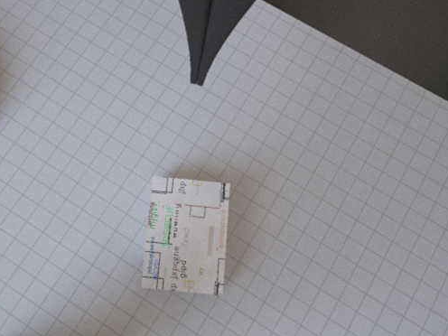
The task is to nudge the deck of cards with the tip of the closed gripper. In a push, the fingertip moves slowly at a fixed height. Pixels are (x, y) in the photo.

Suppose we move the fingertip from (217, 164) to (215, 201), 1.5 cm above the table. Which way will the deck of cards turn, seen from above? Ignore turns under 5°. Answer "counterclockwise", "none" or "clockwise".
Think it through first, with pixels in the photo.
In the photo, it goes mostly down.
The center of mass is at (186, 234).
The push's line passes right of the center of mass.
Pushing down, right of the center of mass, turns it clockwise.
Answer: clockwise
